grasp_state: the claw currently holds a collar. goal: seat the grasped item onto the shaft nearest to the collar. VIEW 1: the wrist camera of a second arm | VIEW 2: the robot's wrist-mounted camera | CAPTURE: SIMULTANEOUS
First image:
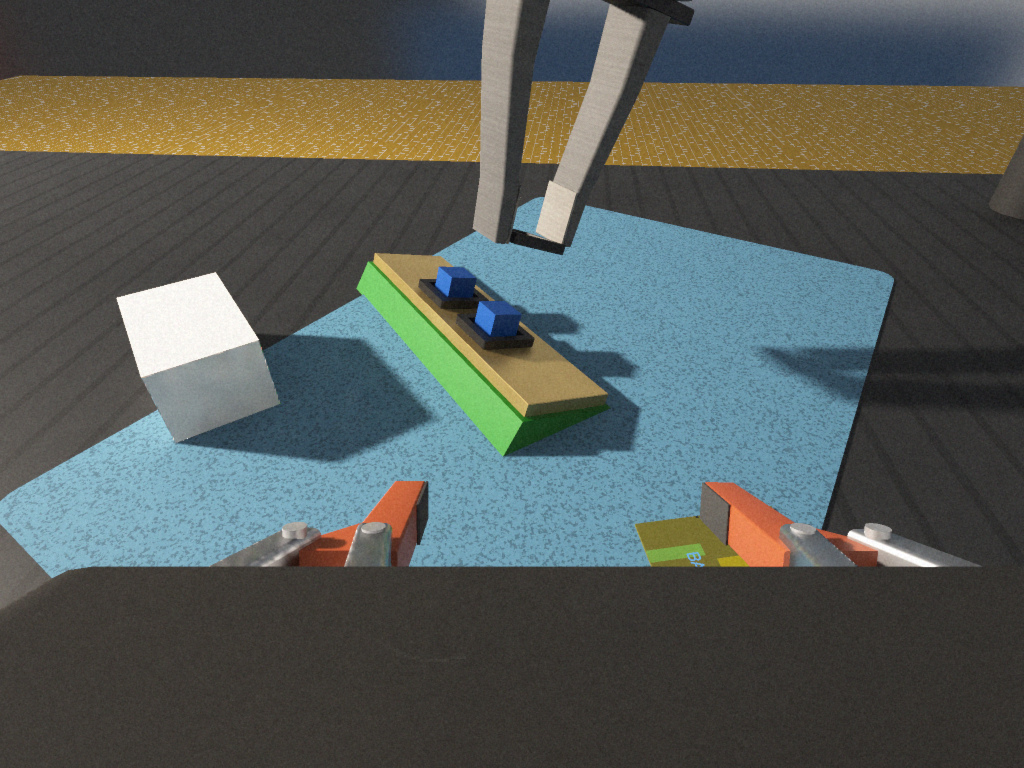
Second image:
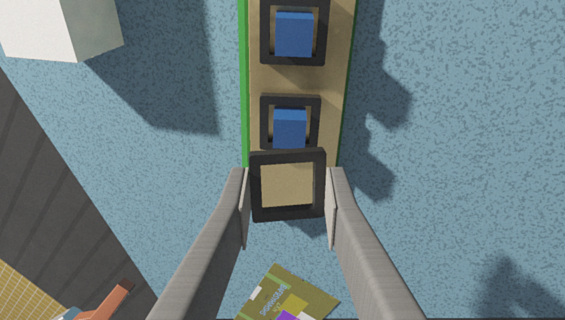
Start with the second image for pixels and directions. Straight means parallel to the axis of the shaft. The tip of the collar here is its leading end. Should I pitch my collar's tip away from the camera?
No.
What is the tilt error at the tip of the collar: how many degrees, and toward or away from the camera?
7.8° away from the camera
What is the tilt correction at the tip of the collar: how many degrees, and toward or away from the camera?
7.8° toward the camera
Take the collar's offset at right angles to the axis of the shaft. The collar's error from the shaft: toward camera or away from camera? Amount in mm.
Away from camera, 3.6 mm.
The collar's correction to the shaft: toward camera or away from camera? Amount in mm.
Toward camera, 3.6 mm.
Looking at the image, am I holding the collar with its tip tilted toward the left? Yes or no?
Yes
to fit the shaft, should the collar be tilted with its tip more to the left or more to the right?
right
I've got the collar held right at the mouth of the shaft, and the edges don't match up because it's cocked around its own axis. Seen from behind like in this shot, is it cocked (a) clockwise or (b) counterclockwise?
b
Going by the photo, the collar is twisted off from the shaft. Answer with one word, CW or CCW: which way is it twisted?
CCW
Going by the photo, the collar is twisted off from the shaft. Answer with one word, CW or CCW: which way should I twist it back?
CW
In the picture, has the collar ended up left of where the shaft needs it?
Yes
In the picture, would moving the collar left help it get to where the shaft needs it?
No
